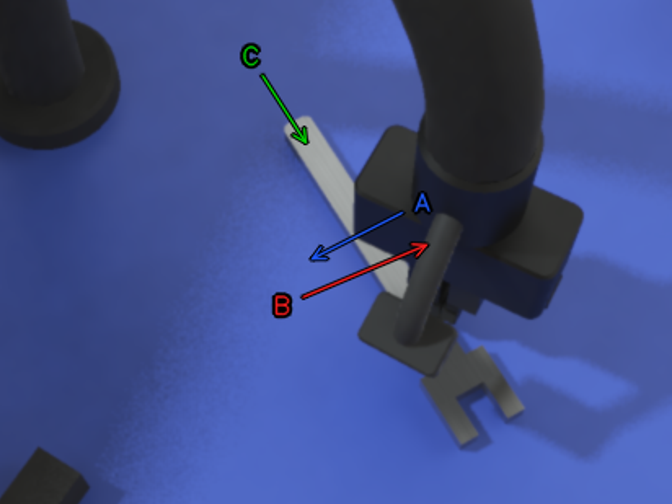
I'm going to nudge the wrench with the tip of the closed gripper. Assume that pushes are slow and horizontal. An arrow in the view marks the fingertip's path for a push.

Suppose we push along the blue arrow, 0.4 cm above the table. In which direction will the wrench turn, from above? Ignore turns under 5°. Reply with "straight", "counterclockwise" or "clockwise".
counterclockwise
